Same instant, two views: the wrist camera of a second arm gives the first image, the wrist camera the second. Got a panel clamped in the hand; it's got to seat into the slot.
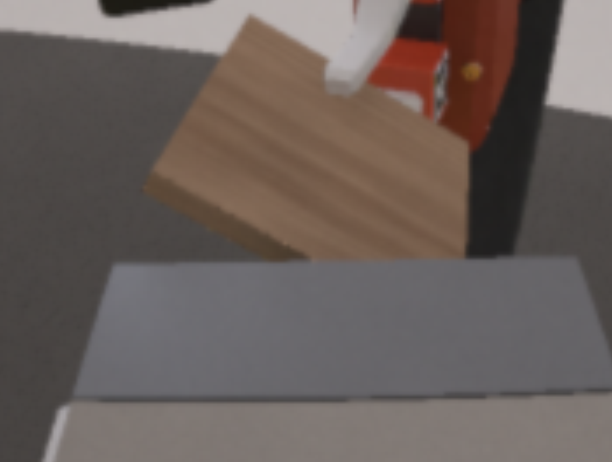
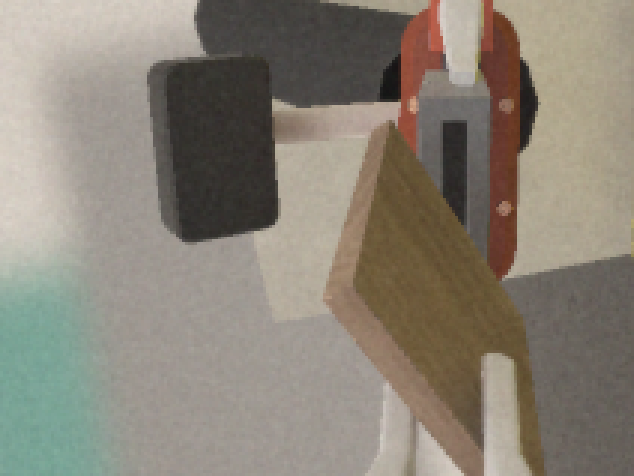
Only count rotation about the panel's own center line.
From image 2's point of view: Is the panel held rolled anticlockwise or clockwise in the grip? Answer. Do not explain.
anticlockwise
